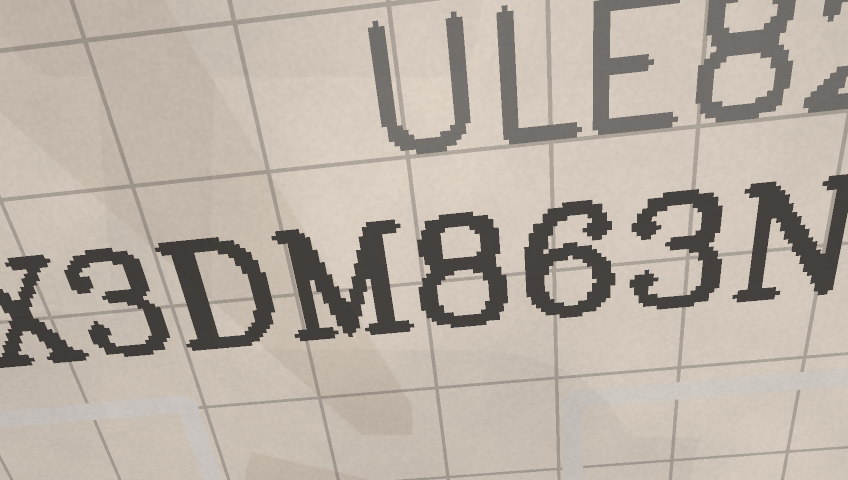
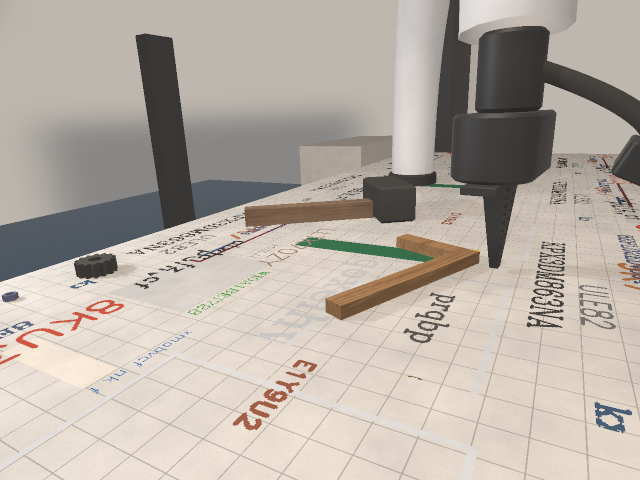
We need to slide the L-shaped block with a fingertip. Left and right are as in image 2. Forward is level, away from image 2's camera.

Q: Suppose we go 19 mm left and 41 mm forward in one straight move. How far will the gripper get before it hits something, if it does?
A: About 19 mm
